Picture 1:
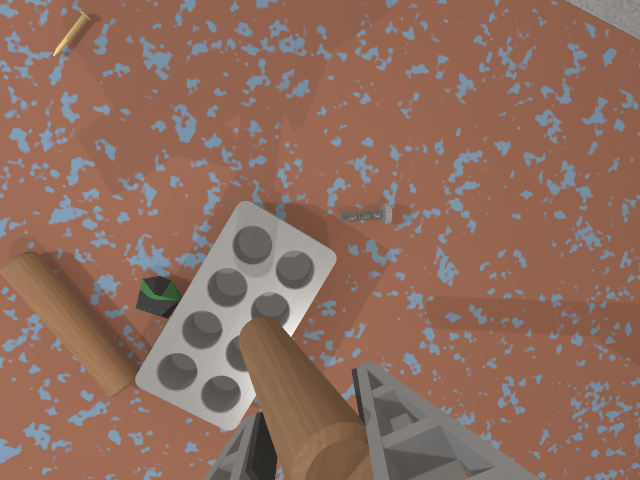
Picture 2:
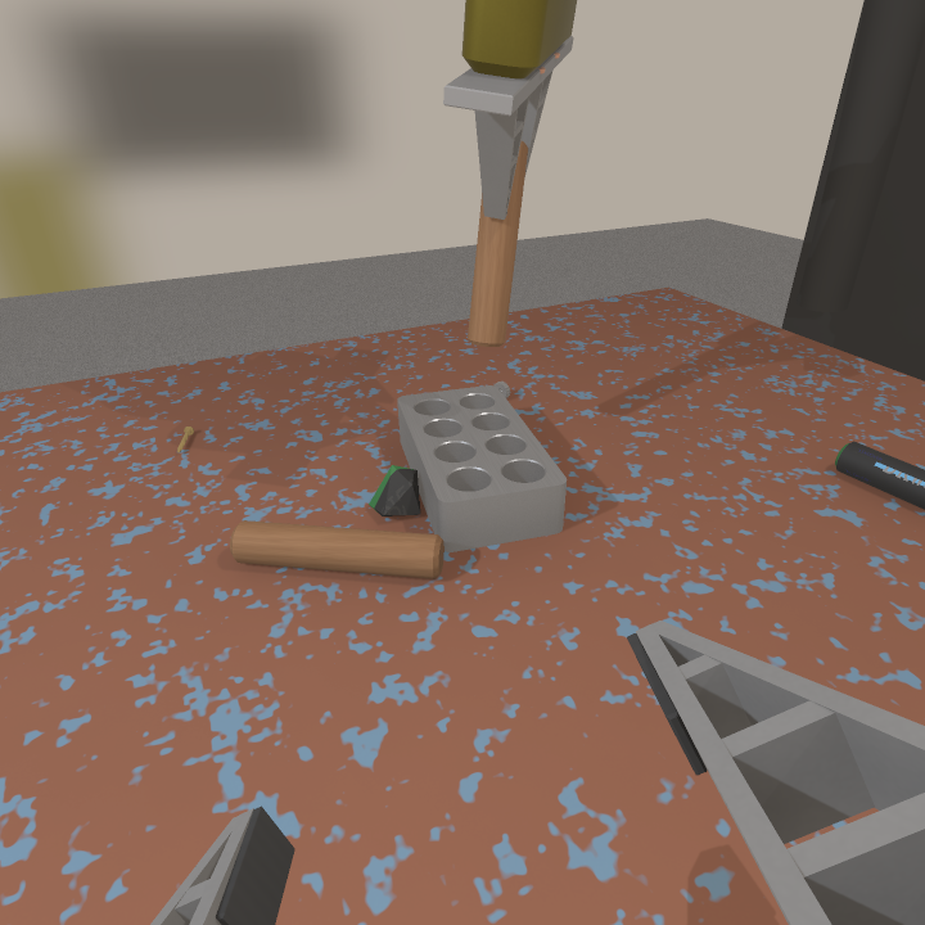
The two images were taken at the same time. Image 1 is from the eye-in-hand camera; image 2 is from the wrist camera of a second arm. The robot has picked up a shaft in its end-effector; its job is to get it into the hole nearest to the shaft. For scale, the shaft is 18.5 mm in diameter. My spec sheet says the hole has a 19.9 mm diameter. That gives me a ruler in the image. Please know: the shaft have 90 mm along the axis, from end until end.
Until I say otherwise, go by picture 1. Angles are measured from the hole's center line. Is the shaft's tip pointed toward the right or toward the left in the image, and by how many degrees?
Toward the left, 12°

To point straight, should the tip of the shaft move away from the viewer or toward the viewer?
toward

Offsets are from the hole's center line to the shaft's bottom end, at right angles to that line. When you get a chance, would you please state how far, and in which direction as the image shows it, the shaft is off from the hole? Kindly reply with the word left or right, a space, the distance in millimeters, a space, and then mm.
left 2.8 mm

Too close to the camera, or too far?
Too close.

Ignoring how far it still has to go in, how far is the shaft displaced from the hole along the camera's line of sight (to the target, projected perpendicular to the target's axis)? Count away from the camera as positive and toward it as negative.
-1.0 mm

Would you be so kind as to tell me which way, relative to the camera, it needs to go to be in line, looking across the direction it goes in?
Away from the camera
